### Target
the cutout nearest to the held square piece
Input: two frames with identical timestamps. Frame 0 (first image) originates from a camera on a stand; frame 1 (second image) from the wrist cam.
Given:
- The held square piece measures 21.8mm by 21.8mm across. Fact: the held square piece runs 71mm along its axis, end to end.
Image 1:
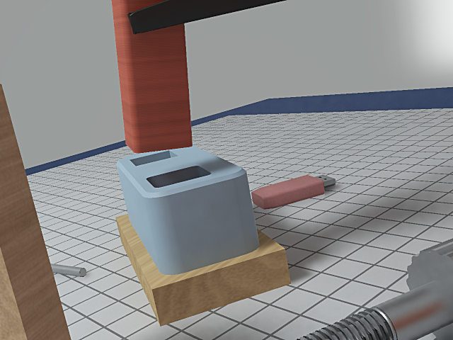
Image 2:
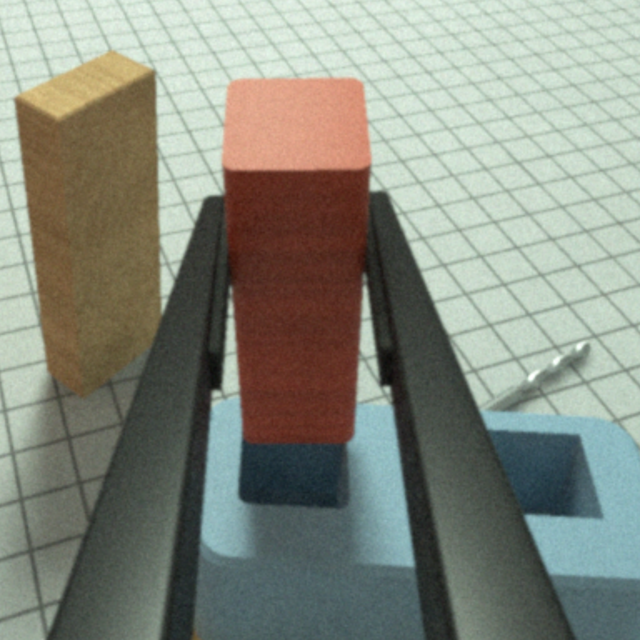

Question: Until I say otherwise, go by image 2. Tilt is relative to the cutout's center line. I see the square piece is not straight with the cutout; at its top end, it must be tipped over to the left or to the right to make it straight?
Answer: It must be tipped to the right.

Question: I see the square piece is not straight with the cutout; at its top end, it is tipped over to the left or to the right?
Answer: It is tipped to the left.

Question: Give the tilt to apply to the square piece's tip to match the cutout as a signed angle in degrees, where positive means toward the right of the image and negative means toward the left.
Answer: -3°

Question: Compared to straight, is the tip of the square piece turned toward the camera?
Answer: No

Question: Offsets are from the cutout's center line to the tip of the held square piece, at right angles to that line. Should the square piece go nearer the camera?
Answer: Yes

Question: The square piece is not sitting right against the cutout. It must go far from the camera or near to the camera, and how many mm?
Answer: Near to the camera, by 4.9 mm.

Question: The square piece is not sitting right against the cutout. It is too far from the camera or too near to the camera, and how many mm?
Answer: Too far from the camera, by 4.9 mm.
